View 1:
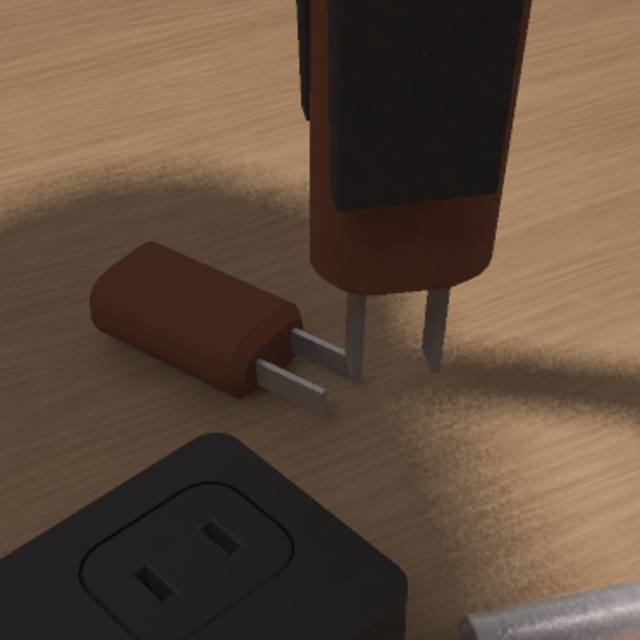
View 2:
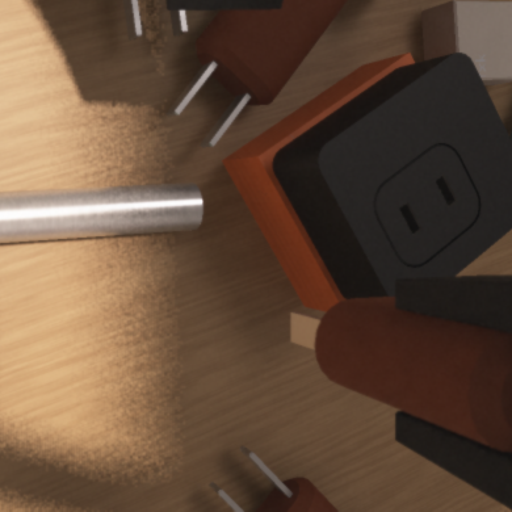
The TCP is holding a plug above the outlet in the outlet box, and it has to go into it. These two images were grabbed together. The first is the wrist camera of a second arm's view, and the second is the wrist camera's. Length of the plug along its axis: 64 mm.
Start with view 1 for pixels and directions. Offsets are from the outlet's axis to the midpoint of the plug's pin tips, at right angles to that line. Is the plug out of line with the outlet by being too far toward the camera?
No
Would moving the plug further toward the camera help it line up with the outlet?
Yes
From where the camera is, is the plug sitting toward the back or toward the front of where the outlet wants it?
back
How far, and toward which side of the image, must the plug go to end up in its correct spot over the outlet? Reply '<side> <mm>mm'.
left 33.4mm
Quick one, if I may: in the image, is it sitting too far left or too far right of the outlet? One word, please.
right
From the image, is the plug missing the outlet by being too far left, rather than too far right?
No
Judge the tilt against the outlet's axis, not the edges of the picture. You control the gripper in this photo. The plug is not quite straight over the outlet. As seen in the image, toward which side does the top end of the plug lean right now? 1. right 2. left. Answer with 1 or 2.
1
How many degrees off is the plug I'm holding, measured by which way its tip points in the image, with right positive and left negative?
-2°
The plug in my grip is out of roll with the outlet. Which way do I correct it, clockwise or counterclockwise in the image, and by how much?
Counterclockwise, by 32°.
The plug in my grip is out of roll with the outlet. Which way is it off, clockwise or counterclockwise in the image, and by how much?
Clockwise, by 32°.
